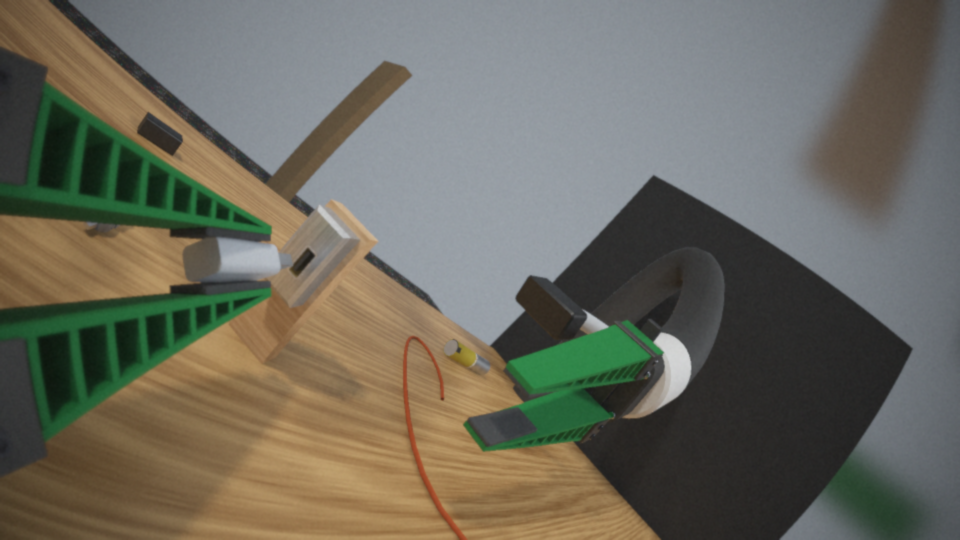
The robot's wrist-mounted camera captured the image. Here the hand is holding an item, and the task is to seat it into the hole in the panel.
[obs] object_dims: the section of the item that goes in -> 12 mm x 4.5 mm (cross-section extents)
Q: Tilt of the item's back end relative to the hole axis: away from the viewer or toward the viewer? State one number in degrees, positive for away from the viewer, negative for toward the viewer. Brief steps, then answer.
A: Leading end at [278, 264]
30 mm back along its center line: [232, 261]
If it were straight, that would be at [233, 264]
The difference has a component of 0.8 px away from the viewer
At about 2.53 px/mm, that's 0.8 / 2.53 = 0.3 mm
Its back end leans asin(0.3 / 30) = 1° that way, so its leading end points toward the viewer
Answer: 1
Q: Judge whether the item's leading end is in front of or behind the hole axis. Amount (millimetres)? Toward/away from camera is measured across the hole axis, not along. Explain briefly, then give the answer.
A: Leading end at [278, 264], hole at [302, 262]
Gap along the axis ≈ 11.8 mm
Pushed straight in, it lands at [292, 263]
Its miss has a component of 9.5 px away from the viewer
Scale that way ≈ 2.19 px/mm
Offset = 9.5 / 2.19 = 4.3 mm
Answer: 4.3 mm behind
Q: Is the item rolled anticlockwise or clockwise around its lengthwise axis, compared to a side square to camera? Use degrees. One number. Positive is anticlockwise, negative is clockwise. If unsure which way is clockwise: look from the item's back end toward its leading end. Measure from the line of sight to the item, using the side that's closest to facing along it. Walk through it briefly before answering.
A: Across its leading end, its midline runs from [277, 258] to [279, 270]
Square to the camera, that would run from [279, 258] to [278, 270]
So it's rolled about 18° anticlockwise
Answer: 18
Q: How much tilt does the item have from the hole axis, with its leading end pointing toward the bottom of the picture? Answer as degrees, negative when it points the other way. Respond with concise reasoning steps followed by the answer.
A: Leading end at [278, 264]
30 mm back along its center line: [232, 261]
If it were straight, that would be at [233, 264]
The difference has a component of 3.5 px toward the top of the picture
At about 3.3 px/mm, that's 3.5 / 3.3 = 1.1 mm
Its back end leans asin(1.1 / 30) = 2° that way, so its leading end points toward the bottom of the picture
Answer: 2
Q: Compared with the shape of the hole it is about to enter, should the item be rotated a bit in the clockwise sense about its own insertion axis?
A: No
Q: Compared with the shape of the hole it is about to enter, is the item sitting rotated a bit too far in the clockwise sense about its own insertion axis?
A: Yes
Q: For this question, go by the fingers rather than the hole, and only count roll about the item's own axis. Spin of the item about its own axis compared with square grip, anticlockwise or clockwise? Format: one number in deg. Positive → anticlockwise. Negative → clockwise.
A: 15
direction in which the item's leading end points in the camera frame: [0.01, 0.02, 1.00]
